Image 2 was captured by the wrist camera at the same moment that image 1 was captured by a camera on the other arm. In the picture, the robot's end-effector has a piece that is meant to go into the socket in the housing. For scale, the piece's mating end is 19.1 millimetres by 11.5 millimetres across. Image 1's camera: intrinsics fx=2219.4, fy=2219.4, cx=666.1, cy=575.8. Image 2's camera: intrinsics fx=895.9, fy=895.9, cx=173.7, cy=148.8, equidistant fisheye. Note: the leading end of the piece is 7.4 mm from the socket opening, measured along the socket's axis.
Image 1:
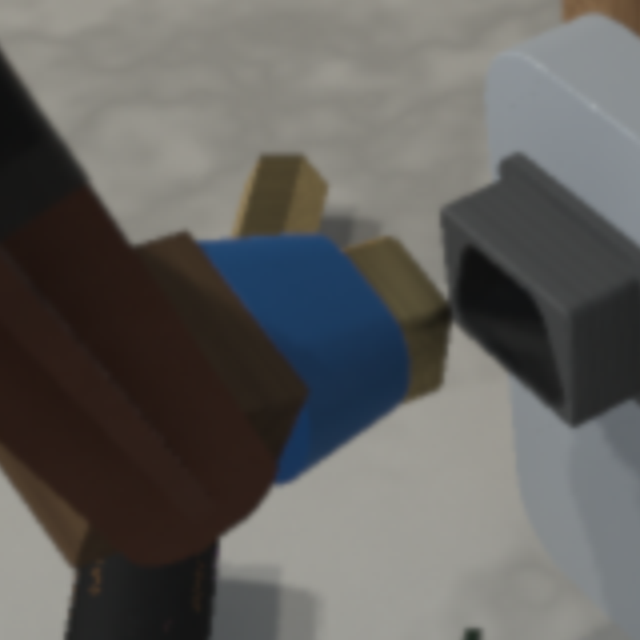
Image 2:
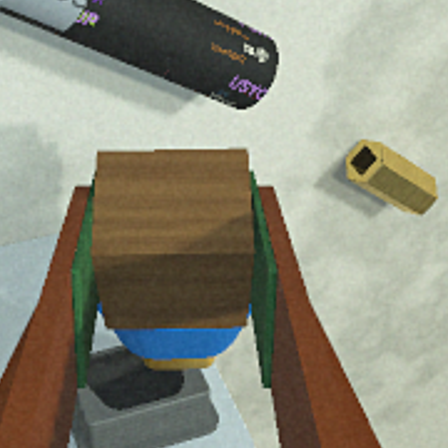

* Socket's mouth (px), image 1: (505, 318)
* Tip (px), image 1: (408, 302)
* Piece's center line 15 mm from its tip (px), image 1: (304, 337)
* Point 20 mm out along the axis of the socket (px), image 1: (357, 392)
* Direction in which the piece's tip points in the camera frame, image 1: [0.69, -0.34, 0.63]
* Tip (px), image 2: (178, 343)
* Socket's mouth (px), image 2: (136, 375)
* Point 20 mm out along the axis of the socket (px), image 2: (133, 307)
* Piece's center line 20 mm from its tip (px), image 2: (176, 295)
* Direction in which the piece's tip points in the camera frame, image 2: [0.02, 0.61, 0.79]
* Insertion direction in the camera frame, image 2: [0.00, 0.79, 0.61]
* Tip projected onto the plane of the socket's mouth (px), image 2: (178, 367)
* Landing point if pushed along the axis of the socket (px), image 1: (462, 276)
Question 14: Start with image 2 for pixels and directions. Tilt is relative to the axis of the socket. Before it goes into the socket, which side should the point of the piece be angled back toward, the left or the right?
It should be angled back toward the left.
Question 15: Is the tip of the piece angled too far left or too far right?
Too far right
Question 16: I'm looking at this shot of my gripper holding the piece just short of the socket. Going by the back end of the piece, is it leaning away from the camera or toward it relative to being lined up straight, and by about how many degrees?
Toward the camera, 15.0°
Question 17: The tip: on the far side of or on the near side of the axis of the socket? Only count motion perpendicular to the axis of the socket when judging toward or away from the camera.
Far side
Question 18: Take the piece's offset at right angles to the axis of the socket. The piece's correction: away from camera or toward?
Toward the camera.
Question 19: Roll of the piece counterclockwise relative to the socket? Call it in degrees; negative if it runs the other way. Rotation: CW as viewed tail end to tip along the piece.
-19.6
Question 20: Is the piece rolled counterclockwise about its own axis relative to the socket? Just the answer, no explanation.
No
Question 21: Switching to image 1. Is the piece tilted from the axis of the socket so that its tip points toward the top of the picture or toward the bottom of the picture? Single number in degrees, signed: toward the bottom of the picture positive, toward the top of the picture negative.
5.4
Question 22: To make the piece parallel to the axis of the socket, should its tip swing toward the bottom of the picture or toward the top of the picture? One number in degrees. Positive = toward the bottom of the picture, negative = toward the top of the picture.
-5.4
